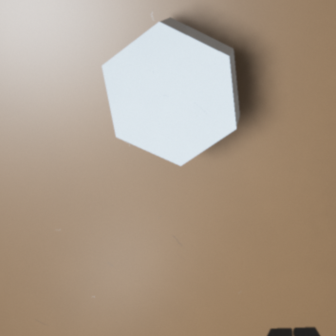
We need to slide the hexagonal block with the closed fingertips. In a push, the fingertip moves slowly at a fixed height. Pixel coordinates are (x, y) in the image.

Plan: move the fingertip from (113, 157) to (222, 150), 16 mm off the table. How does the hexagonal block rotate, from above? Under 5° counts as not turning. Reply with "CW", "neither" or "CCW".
CCW
